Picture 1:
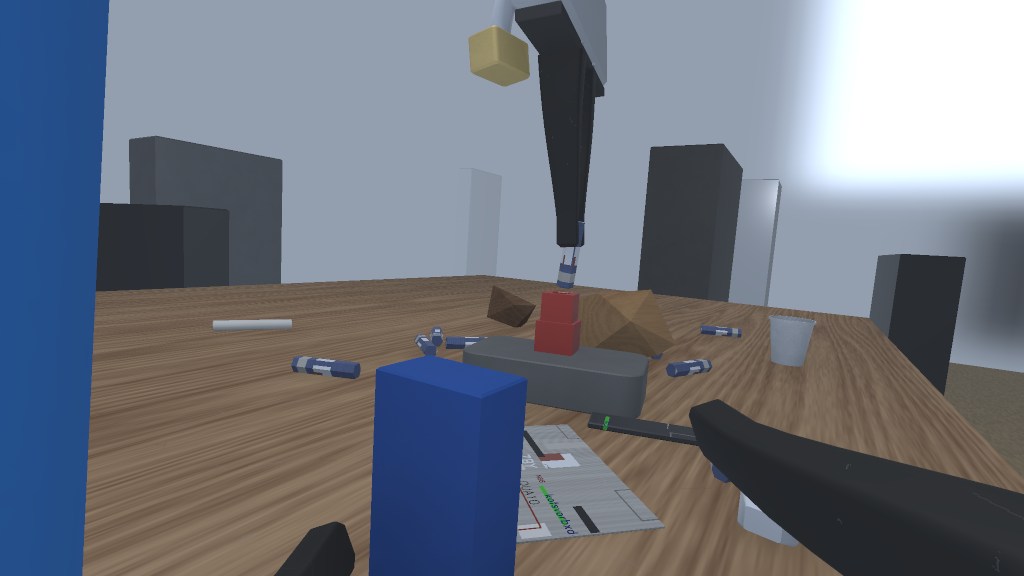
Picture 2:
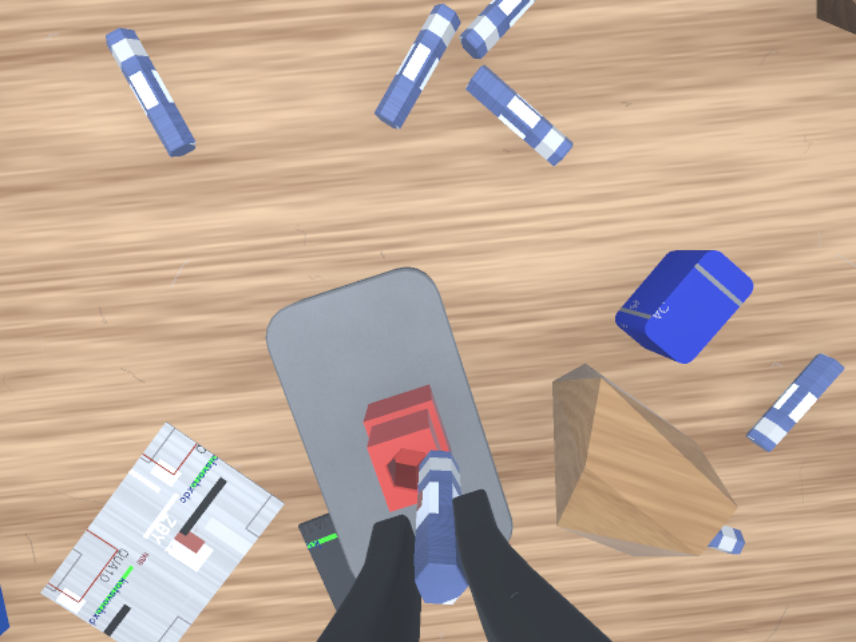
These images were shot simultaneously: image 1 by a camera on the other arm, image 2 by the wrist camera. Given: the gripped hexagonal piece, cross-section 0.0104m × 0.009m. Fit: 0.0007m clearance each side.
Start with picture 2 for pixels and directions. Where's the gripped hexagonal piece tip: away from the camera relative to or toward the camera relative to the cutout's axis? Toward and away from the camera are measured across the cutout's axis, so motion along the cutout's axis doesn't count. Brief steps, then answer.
Picture 2: tip at [439, 465], cutout at [409, 470]
Picture 1: tip at [564, 286], cutout at [561, 292]
Let g be the gap along the axis, d the offset away from picture 2's camera, and s the offset to the right in picture 2
s ≈ 7.9 mm
In picture 2 it looks -1.2 mm out along the axis: 0.4 g + 0.91 d - 0.06 s = -1.2
In picture 1 it looks 3.9 mm out along the axis: 1.0 g - 0.05 d + 0.09 s = 3.9
Solving: g = 3.1 mm, d = -2.2 mm
Answer: toward
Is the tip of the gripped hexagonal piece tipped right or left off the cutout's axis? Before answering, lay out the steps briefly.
Tip at [439, 465]
30 mm back along its center line: [440, 544]
If it were straight, that would be at [446, 525]
The difference has a component of 7.6 px left
At about 4.91 px/mm, that's 7.6 / 4.91 = 1.5 mm
Its tail end leans asin(1.5 / 30) = 3° that way, so its tip points right
Answer: right
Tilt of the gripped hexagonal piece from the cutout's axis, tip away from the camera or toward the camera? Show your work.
If it were straight, the gripped hexagonal piece would be seen about 23° from end-on
It's seen about 31° from end-on
Its tail end leans 31 - 23 = 8° away from the camera, so its tip points toward the camera
Answer: toward
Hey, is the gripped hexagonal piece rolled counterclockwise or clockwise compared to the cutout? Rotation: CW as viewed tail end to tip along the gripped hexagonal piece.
counterclockwise
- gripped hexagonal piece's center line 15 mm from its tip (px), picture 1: [568, 263]
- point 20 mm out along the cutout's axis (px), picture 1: [563, 259]
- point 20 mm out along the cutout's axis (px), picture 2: [408, 506]
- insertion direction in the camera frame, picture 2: [-0.03, -0.13, 0.99]
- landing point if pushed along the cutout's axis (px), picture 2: [438, 460]
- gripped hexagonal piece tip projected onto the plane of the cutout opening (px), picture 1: [564, 291]
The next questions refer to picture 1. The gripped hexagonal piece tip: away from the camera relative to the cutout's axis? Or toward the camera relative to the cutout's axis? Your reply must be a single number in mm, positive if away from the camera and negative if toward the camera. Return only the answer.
+8.0
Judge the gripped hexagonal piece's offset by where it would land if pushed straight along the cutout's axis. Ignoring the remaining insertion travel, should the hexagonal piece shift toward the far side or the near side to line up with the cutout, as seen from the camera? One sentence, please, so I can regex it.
It should shift toward the near side.
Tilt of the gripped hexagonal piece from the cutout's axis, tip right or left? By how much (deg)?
6° left
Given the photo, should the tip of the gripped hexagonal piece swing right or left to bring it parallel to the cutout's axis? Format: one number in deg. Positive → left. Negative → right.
-6
